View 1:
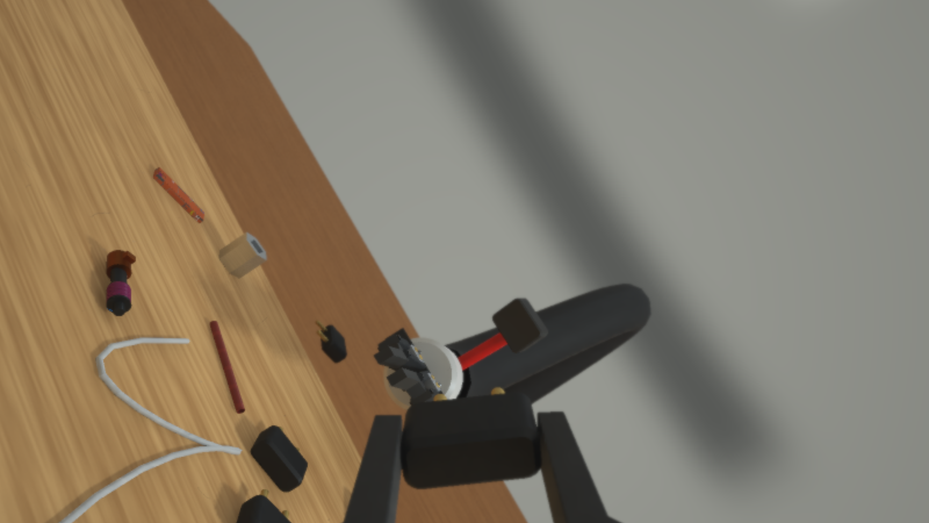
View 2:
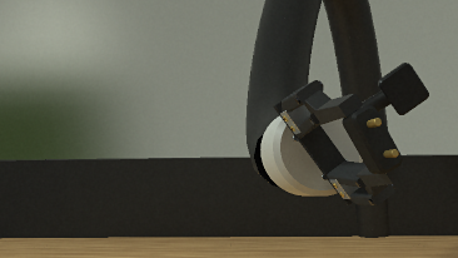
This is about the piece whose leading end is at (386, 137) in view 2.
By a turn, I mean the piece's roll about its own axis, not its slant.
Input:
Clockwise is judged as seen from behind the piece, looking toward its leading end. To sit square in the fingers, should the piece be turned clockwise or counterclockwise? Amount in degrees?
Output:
Clockwise, 6.3 deg
